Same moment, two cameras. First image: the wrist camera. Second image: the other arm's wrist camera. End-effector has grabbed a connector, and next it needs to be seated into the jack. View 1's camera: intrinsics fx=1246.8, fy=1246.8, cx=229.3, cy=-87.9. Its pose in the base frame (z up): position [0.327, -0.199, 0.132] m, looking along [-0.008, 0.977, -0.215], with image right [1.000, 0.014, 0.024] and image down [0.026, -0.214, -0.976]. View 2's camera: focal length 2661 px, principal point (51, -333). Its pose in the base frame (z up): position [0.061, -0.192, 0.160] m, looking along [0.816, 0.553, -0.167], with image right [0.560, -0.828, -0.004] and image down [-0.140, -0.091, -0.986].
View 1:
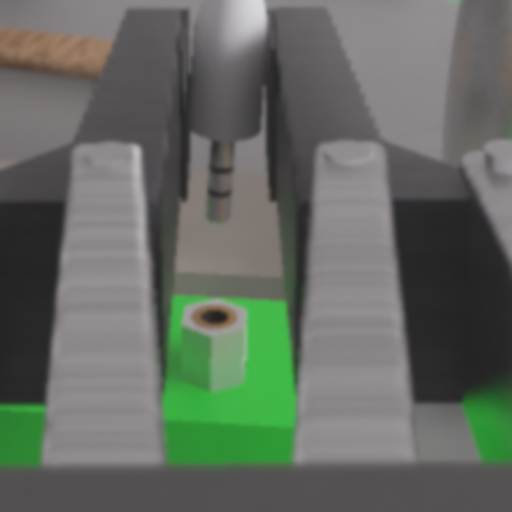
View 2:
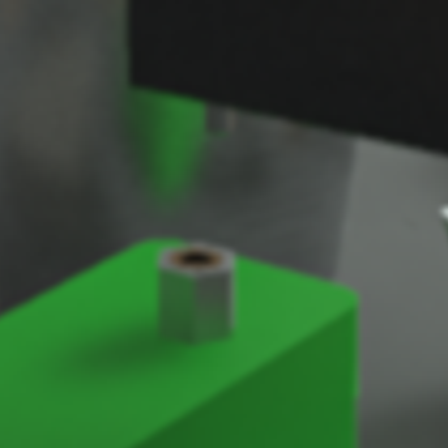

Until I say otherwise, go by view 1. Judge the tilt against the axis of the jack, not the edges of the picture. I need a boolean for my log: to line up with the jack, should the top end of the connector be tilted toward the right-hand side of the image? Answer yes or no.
no

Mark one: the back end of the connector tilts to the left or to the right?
right

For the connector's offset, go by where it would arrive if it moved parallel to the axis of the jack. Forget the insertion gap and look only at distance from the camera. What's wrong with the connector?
Too close to the camera.

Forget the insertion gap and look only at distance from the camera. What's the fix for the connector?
Move it away from the camera.

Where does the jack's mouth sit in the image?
(214, 317)

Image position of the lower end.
(217, 220)

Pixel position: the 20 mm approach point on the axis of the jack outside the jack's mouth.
(217, 189)

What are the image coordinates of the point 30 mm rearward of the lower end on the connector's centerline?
(232, 15)

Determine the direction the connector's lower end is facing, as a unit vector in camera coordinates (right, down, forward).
[-0.07, 0.97, 0.21]

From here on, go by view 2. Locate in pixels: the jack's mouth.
(196, 259)

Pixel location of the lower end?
(219, 131)

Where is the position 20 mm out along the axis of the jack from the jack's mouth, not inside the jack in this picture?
(197, 101)

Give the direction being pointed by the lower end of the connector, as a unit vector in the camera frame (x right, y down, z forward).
[-0.02, 0.99, 0.13]

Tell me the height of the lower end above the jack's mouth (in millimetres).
17 mm

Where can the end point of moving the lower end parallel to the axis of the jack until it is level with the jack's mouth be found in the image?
(218, 264)

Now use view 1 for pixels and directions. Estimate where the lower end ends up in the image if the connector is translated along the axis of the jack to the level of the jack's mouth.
(214, 328)
